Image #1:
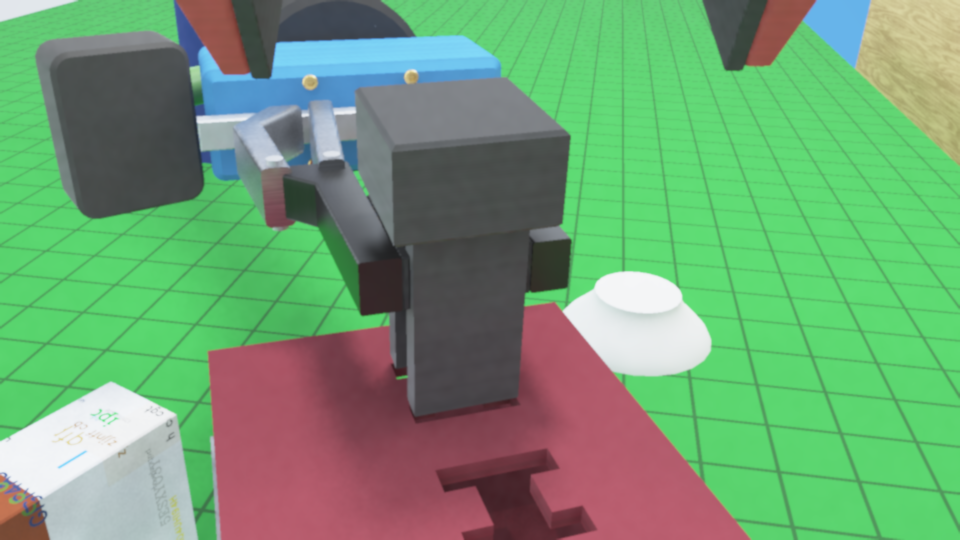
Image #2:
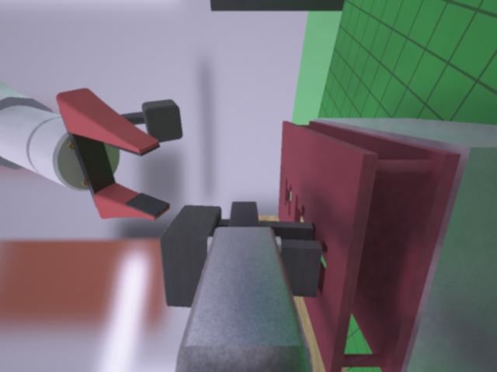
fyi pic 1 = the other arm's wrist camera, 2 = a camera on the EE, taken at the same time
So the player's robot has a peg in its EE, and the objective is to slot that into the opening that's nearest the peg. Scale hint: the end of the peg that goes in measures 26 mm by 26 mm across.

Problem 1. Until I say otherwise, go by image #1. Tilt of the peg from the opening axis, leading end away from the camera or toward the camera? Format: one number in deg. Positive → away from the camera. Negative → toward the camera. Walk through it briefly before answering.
If it were straight, the peg would be seen about 56° from end-on
It's seen about 52° from end-on
Its rear end leans 56 - 52 = 4° toward the camera, so its leading end points away from the camera
=> 4
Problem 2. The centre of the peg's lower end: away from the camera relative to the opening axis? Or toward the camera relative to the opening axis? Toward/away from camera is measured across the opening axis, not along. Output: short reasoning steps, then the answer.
Image #1: leading end at [452, 374], opening at [453, 383]
Image #2: leading end at [313, 257], opening at [316, 256]
Let g be the gap along the axis, d the offset away from image #1's camera, and s the offset to the right in image #1
s ≈ -0.4 mm
In image #1 it looks 2.3 mm out along the axis: 0.82 g + 0.57 d = 2.3
In image #2 it looks 1.7 mm out along the axis: 0.96 g - 0.17 d + 0.21 s = 1.7
Solving: g = 2.1 mm, d = 1.1 mm
=> Away
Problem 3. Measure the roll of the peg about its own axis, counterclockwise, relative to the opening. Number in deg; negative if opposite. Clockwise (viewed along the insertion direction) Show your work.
Across its leading end, its midline runs from [401, 383] to [500, 366]
Matched to the opening, that would run from [401, 383] to [500, 366]
So it's rolled about 0°
=> 0
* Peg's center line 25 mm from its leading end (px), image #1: [453, 290]
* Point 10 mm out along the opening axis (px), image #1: [454, 350]
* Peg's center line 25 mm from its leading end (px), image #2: [263, 255]
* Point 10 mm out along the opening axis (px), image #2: [296, 256]
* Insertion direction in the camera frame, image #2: [1.00, 0.00, 0.00]
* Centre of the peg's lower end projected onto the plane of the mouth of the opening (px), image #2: [317, 257]
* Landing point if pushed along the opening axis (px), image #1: [451, 381]
